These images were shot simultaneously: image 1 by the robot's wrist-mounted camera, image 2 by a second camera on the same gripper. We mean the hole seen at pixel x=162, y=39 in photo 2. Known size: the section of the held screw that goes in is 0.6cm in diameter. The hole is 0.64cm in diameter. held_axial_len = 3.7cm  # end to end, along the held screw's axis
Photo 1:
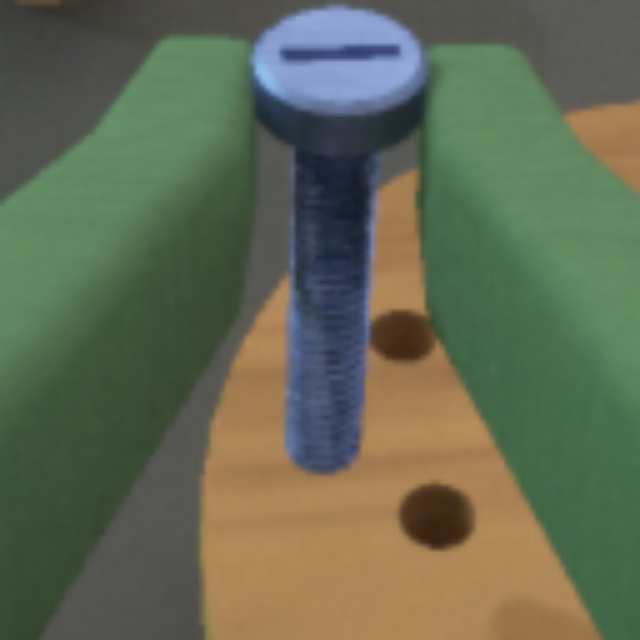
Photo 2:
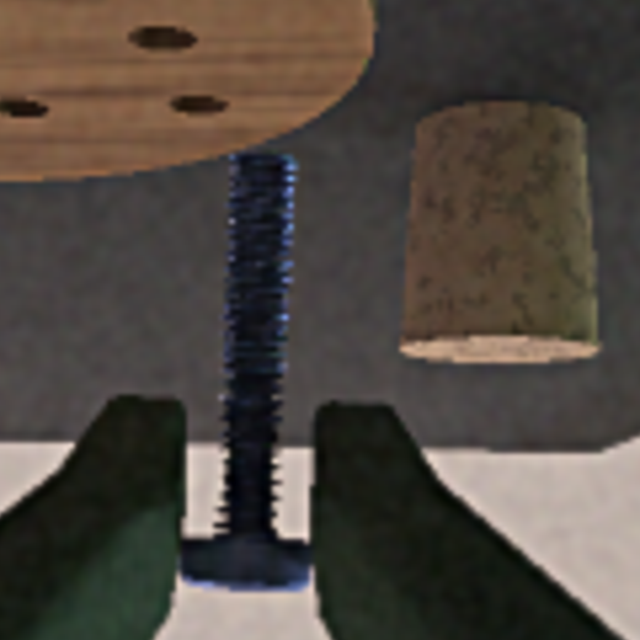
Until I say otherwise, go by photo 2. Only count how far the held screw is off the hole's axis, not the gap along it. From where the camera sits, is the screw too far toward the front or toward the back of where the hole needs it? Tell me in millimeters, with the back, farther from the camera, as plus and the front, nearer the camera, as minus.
-3.0 mm

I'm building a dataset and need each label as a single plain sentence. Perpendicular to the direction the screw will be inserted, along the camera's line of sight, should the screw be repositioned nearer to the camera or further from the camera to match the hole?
It should be repositioned further from the camera.

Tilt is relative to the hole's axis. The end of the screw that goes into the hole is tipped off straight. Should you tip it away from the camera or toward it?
away

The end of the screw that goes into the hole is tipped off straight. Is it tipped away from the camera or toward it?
toward

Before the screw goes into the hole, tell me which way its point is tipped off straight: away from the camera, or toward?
Toward

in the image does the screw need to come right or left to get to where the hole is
left
